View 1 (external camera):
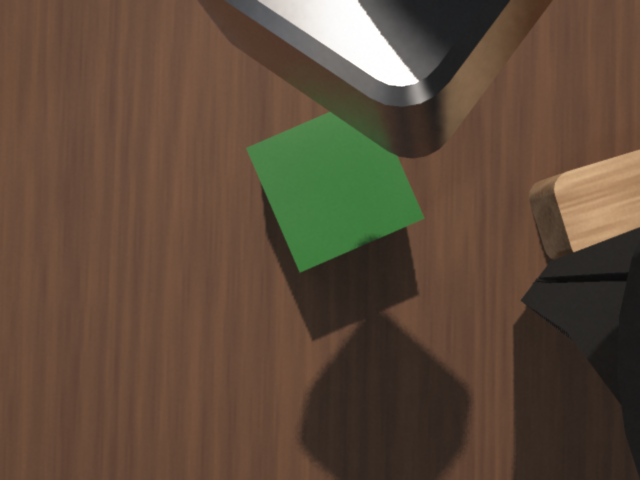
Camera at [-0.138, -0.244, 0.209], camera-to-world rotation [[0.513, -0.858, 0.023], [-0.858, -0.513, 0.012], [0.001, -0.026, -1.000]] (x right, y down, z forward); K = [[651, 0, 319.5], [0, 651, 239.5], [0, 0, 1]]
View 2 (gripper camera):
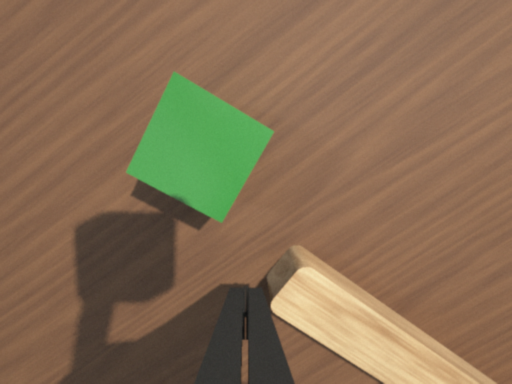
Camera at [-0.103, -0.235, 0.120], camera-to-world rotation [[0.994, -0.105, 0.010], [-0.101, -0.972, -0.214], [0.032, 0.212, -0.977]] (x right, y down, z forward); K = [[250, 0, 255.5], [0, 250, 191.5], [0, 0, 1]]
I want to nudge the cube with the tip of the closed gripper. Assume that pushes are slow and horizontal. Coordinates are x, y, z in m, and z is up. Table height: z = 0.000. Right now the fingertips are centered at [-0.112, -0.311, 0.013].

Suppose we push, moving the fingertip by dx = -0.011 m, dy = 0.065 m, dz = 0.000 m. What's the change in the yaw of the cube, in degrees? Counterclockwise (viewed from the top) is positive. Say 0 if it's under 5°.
0
